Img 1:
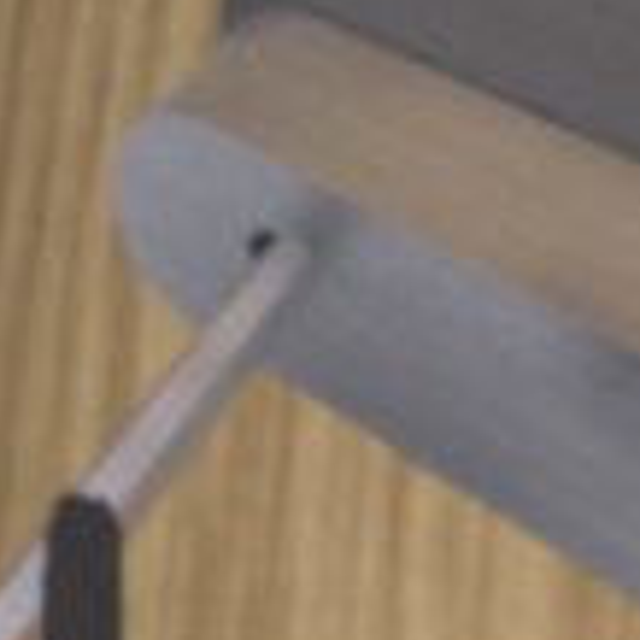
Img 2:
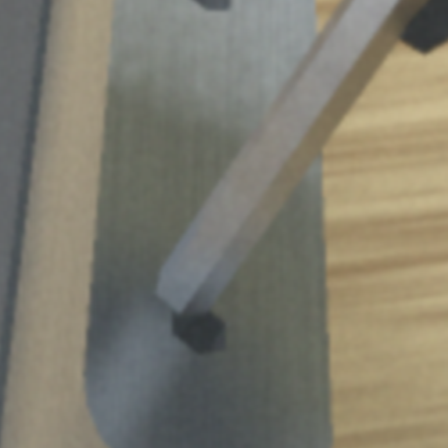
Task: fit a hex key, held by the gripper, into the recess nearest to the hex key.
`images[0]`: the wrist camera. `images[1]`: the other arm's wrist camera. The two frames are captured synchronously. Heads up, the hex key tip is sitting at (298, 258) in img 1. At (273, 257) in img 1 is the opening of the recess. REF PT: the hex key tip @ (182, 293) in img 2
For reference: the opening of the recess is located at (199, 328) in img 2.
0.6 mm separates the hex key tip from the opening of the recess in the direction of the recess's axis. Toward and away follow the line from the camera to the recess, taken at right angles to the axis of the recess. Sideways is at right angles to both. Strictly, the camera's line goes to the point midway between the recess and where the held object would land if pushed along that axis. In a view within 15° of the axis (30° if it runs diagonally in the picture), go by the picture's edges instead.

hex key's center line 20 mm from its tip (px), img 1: (178, 413)
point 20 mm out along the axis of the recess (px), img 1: (156, 408)
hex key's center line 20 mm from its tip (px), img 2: (285, 143)
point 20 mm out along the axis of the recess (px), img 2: (301, 175)
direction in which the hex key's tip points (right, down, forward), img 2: [-0.46, 0.67, 0.59]
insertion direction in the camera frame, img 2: [-0.44, 0.69, 0.58]
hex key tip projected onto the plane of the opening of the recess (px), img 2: (179, 297)
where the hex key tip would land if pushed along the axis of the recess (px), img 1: (301, 254)
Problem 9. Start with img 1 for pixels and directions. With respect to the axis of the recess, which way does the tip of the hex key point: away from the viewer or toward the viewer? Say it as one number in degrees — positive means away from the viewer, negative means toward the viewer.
-1
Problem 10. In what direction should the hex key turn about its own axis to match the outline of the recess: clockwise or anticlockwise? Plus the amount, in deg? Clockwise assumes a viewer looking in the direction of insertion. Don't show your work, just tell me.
6° anticlockwise
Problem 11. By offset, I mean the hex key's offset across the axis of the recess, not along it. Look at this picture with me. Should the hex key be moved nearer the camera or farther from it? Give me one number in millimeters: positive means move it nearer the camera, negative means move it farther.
-3 mm
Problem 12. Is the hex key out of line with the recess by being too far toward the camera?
Yes
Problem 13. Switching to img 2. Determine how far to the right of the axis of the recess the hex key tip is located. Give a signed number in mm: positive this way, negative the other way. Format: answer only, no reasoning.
-3
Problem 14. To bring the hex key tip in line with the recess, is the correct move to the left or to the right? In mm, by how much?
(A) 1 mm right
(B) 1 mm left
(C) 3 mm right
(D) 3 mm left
C
